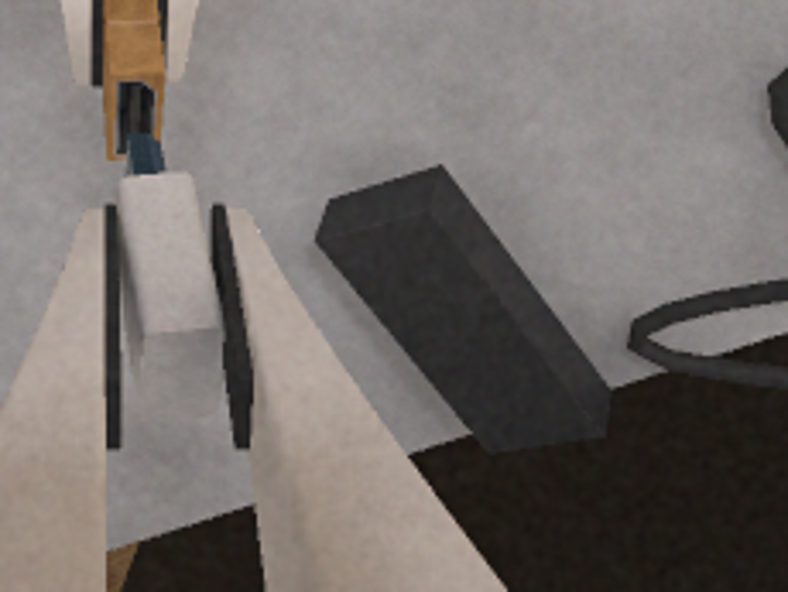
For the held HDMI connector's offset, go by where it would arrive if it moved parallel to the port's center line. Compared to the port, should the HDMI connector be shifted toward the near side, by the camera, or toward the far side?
Toward the far side, 2 mm.

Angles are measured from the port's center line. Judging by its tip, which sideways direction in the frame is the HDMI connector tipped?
Left
